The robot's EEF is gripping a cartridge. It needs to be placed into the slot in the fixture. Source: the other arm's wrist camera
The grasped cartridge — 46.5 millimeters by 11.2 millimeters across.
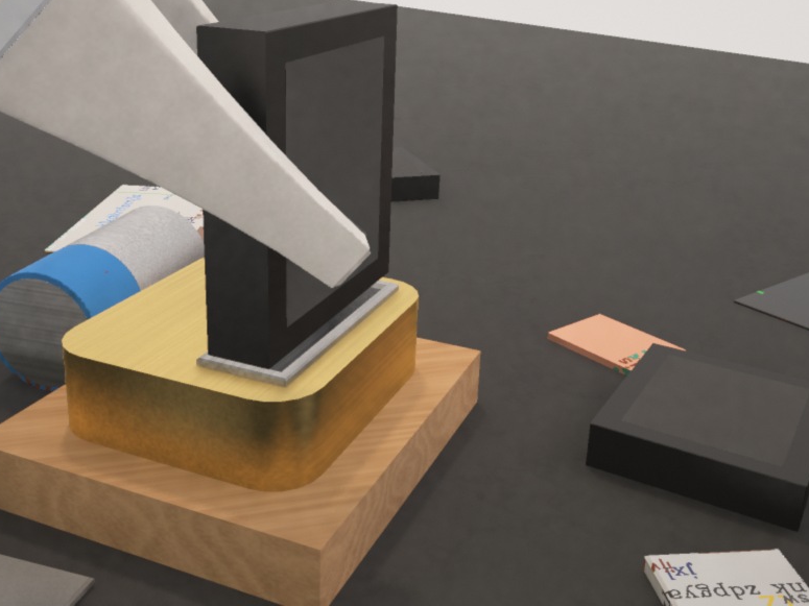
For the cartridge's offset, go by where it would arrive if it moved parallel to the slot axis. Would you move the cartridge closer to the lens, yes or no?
No
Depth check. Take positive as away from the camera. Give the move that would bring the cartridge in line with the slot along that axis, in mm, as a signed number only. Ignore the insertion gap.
+37
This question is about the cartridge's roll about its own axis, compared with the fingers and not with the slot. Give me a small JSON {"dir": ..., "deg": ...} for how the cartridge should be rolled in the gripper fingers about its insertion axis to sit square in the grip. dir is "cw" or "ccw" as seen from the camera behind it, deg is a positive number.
{"dir": "ccw", "deg": 32}
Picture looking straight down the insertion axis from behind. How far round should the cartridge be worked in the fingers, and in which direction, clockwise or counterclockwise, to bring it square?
32° counterclockwise
